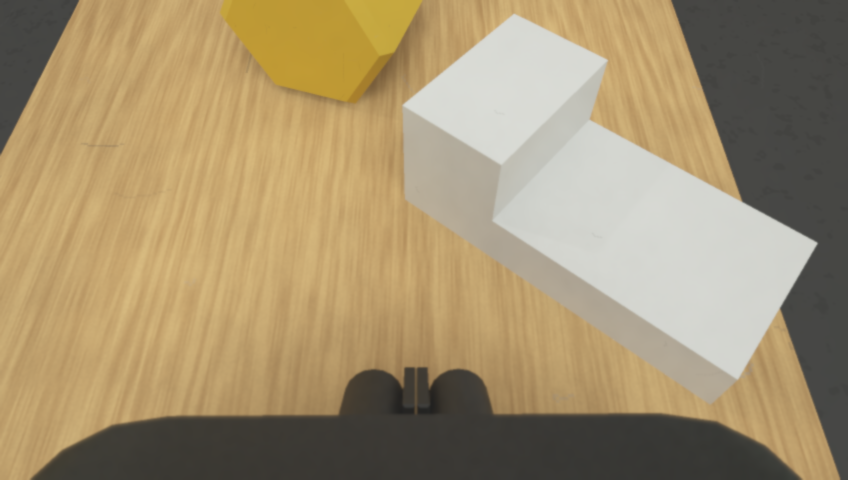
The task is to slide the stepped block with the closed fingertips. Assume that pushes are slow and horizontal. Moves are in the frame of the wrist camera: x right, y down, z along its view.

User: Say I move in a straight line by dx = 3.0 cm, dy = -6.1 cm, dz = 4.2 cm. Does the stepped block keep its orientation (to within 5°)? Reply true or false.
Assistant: false

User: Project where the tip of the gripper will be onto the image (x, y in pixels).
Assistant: (524, 157)

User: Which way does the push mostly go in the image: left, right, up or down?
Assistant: up

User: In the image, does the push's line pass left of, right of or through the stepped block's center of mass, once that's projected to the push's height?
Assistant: Left of it

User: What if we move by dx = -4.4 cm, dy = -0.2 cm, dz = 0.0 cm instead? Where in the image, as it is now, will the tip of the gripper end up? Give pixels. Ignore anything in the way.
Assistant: (213, 401)
